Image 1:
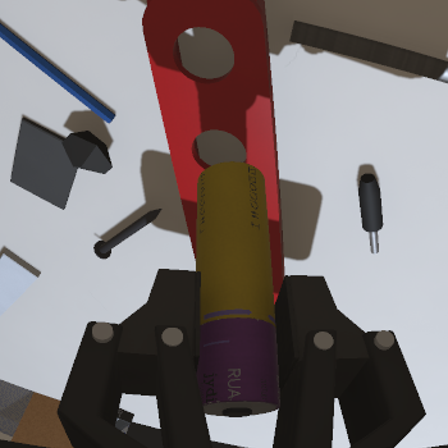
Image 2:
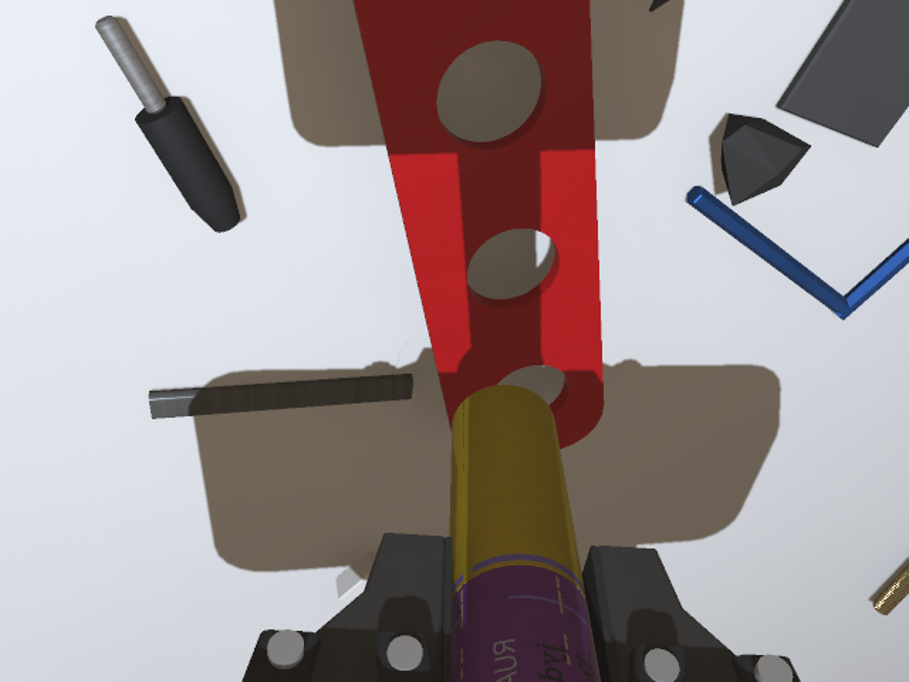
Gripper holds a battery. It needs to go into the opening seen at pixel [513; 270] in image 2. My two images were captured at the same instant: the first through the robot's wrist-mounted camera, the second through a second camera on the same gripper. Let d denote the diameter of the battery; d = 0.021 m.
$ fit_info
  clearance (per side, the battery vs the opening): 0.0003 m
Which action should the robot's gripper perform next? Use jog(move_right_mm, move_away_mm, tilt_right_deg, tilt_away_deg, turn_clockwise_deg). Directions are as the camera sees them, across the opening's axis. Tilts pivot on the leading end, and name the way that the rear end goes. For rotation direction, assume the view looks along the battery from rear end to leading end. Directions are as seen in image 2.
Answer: jog(15.4, -10.8, 9, 16, 0)
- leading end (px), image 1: (231, 181)
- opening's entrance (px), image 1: (218, 153)
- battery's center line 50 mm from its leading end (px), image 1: (235, 335)
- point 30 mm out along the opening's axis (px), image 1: (199, 206)
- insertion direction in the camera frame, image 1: [0.23, -0.59, 0.77]
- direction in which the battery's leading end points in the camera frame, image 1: [0.00, -0.76, 0.65]
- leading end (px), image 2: (503, 427)
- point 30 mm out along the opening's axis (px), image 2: (556, 356)
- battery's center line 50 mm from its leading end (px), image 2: (518, 622)
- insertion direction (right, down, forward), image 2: [-0.23, -0.62, 0.75]
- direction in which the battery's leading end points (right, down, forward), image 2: [0.00, -0.47, 0.88]
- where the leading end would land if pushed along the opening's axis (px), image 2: (466, 330)
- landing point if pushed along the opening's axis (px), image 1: (248, 124)
